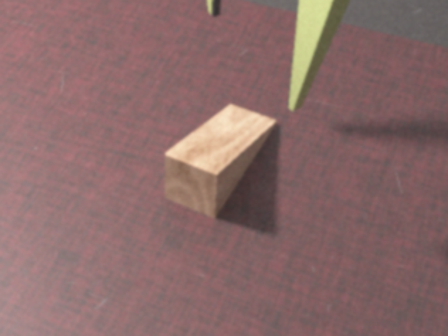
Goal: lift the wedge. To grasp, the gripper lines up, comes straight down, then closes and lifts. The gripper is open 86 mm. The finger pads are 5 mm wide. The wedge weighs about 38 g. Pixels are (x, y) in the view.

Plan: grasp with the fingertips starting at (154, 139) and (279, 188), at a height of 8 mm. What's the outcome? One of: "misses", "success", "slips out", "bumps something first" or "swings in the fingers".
success
